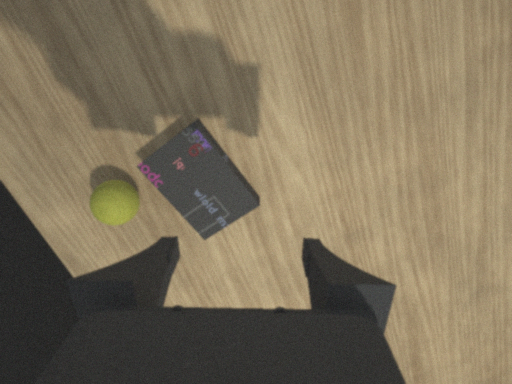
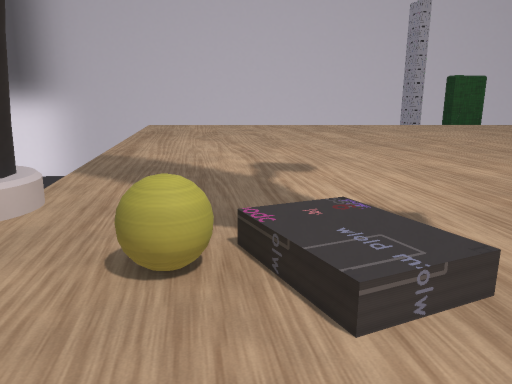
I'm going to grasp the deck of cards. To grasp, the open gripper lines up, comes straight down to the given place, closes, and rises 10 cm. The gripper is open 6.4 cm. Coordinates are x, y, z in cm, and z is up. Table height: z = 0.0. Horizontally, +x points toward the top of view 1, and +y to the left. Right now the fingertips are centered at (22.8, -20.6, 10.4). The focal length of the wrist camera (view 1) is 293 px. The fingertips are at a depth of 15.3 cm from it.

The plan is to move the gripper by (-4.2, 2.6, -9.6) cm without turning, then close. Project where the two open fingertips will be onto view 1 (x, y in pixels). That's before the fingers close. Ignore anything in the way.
(182, 222) and (255, 223)

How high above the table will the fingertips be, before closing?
0.8 cm

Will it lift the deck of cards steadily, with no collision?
No.
